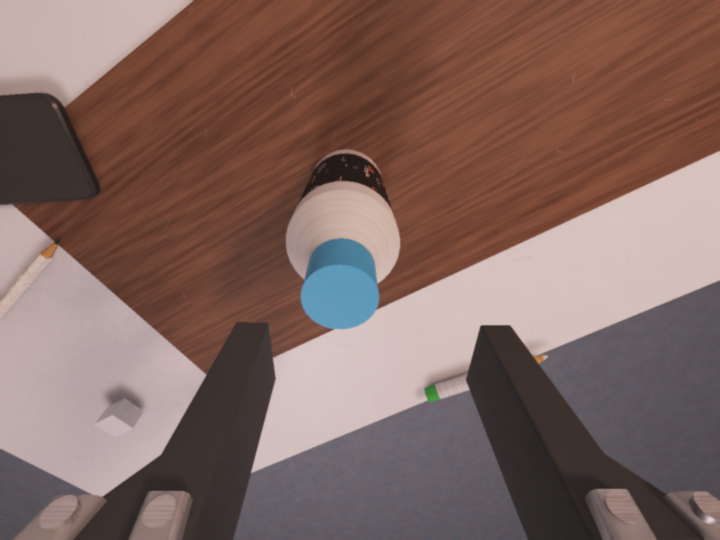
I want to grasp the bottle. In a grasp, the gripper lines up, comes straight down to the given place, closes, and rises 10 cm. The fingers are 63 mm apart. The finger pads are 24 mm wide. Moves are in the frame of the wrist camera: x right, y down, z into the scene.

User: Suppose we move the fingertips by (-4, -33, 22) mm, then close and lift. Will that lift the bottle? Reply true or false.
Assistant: true
